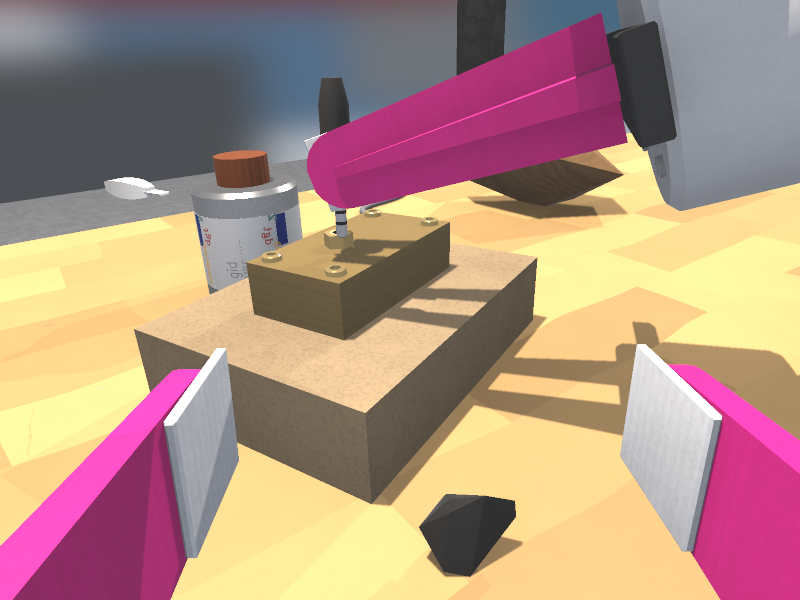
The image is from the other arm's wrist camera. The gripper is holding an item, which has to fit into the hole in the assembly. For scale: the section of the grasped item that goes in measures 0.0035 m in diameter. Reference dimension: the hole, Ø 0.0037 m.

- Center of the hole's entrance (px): x=338, y=232
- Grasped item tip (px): x=342, y=236
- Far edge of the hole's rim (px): x=338, y=230
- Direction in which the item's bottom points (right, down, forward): [0.02, 0.91, 0.41]
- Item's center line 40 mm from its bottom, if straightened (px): x=331, y=101
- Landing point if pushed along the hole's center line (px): x=342, y=239

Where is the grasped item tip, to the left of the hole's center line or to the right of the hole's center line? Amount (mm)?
Right, 1.2 mm

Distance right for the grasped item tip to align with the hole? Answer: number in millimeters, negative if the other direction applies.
-1.2

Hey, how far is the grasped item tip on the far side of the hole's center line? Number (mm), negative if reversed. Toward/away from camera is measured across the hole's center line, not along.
-7.6
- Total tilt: 1°
